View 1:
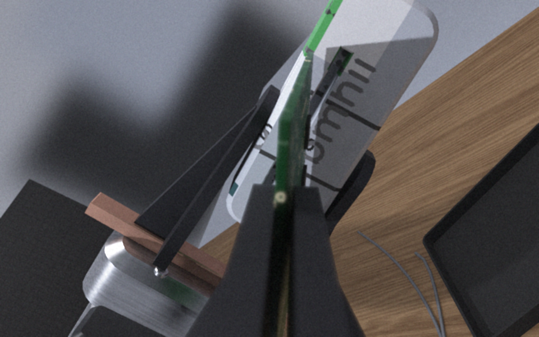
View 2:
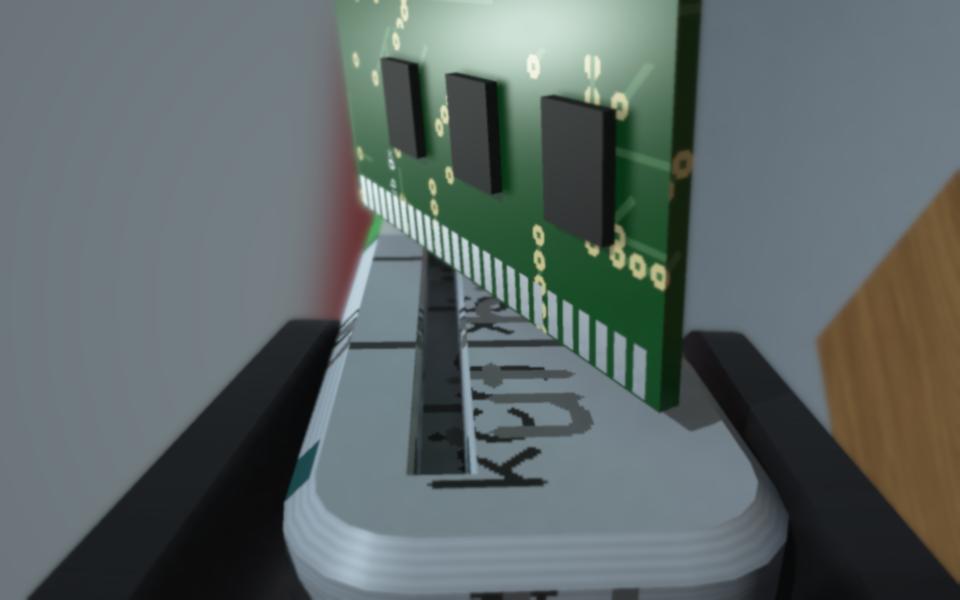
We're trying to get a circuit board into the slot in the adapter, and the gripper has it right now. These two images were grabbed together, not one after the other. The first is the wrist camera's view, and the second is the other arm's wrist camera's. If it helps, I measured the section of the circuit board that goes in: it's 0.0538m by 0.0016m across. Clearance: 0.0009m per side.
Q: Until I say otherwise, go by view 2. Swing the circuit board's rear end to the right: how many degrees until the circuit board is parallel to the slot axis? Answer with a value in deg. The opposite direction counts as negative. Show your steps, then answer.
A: Leading end at [471, 275]
20 mm back along its center line: [454, 47]
If it were straight, that would be at [472, 45]
The difference has a component of 17.5 px to the left
At about 12.32 px/mm, that's 17.5 / 12.32 = 1.4 mm
Its rear end leans asin(1.4 / 20) = 4° that way, so its leading end points to the right
So: 4
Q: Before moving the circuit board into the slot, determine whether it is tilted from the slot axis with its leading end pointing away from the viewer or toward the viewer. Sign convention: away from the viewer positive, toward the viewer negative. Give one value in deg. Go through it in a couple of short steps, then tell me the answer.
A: If it were straight, the circuit board would be seen about 71° from end-on
It's seen about 67° from end-on
Its rear end leans 71 - 67 = 4° toward the viewer, so its leading end points away from the viewer
So: 4
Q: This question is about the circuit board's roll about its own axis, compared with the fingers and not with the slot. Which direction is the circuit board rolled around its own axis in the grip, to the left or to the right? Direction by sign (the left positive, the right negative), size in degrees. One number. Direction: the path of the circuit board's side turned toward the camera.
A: 1
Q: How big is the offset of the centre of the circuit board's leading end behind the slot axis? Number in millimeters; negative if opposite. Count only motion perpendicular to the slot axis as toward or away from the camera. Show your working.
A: View 2: leading end at [471, 275], slot at [441, 301]
View 1: leading end at [303, 146], slot at [297, 135]
Let g be the gap along the axis, d the offset away from view 2's camera, and s the offset to the right in view 2
s ≈ 2.8 mm
In view 2 it looks 2.4 mm out along the axis: 0.93 g + 0.37 d - 0.01 s = 2.4
In view 1 it looks 3.2 mm out along the axis: 0.3 g - 0.81 d + 0.51 s = 3.2
Solving: g = 3.0 mm, d = -1.1 mm
So: -1.1
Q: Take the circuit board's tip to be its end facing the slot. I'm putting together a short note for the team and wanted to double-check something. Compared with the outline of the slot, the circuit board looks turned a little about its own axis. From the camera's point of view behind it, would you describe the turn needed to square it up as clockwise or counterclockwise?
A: Clockwise
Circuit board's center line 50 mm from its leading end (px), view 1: [285, 237]
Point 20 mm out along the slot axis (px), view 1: [298, 159]
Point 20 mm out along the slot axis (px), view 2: [438, 81]
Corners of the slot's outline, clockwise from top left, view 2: [428, 222], [454, 222], [469, 469], [414, 470]
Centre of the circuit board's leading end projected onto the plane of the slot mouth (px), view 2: [471, 306]
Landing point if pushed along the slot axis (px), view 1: [303, 143]
